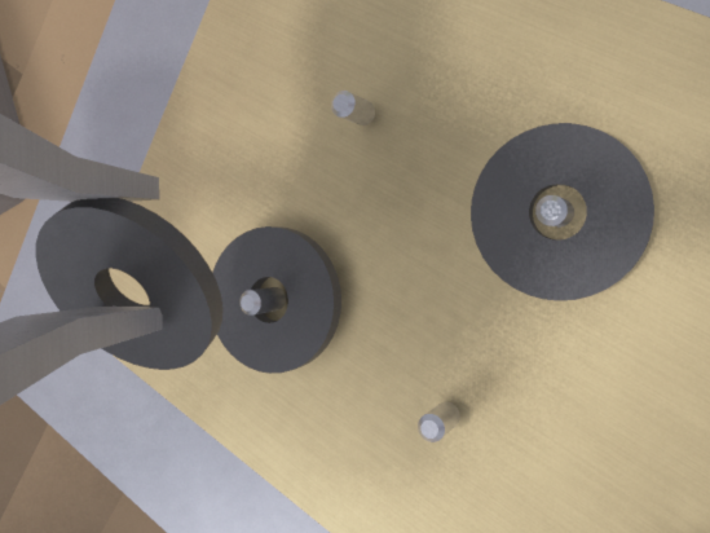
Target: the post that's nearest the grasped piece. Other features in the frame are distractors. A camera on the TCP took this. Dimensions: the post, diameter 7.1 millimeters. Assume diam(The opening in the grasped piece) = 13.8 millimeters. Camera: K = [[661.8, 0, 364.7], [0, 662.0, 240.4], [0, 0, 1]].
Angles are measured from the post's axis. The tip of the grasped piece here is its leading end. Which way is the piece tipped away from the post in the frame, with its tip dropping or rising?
rising
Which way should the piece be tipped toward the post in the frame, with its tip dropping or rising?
dropping
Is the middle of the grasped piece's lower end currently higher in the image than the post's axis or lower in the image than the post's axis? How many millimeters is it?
Higher, 8.7 mm
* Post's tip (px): (247, 303)
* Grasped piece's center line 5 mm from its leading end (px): (122, 293)
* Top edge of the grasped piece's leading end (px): (86, 196)
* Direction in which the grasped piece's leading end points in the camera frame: [0.32, -0.53, 0.78]
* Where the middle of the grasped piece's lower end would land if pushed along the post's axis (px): (245, 272)
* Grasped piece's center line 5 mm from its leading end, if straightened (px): (119, 281)
